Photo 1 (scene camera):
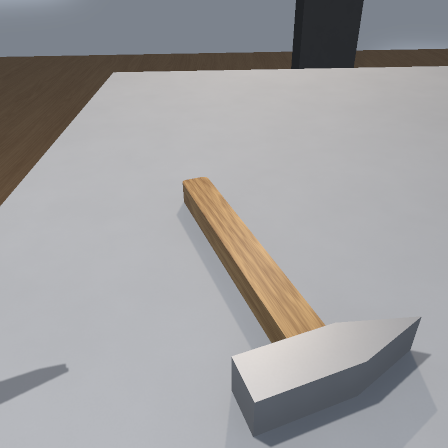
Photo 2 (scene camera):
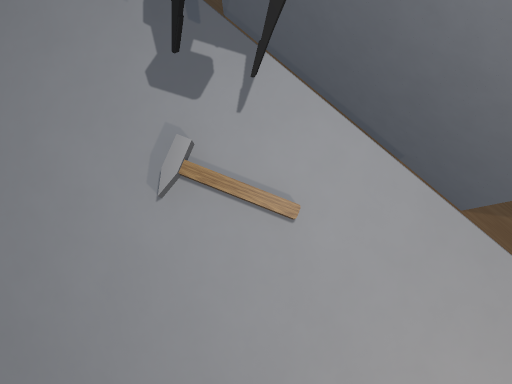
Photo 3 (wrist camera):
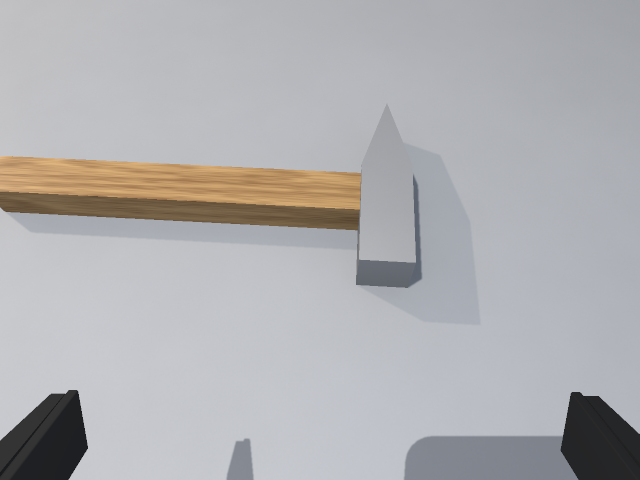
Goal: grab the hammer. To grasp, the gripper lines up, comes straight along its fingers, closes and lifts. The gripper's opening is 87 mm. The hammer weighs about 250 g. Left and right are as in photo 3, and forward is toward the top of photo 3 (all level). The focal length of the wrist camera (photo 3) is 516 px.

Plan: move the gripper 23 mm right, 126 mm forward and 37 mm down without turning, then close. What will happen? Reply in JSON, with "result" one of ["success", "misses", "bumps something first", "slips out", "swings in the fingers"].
{"result": "misses"}
